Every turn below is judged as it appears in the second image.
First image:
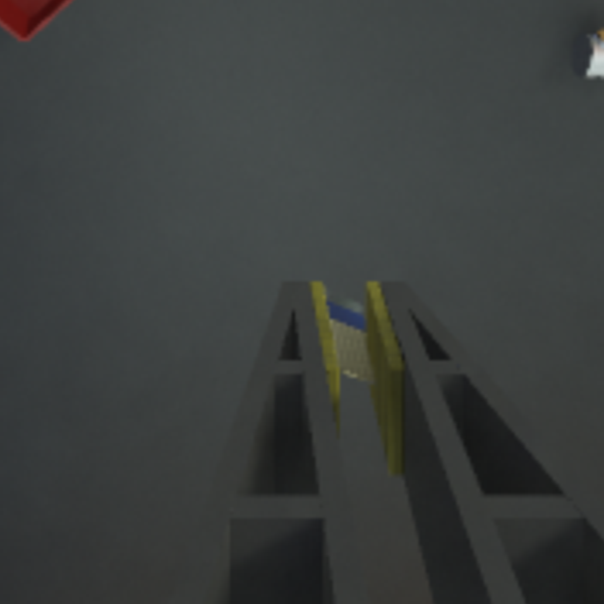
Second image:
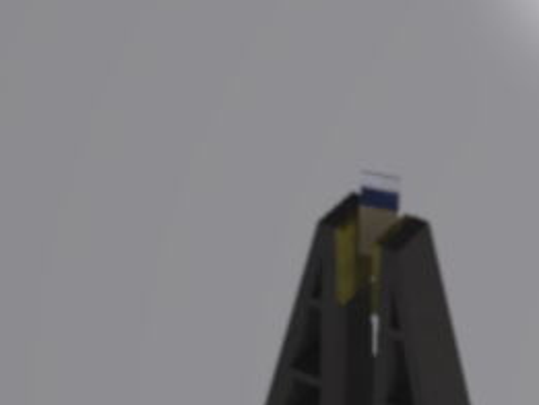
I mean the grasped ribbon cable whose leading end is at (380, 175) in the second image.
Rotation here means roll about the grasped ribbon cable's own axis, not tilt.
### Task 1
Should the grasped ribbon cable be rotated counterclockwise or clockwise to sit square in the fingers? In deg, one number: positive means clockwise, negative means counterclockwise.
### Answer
21
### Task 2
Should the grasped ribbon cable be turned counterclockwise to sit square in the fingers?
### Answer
no
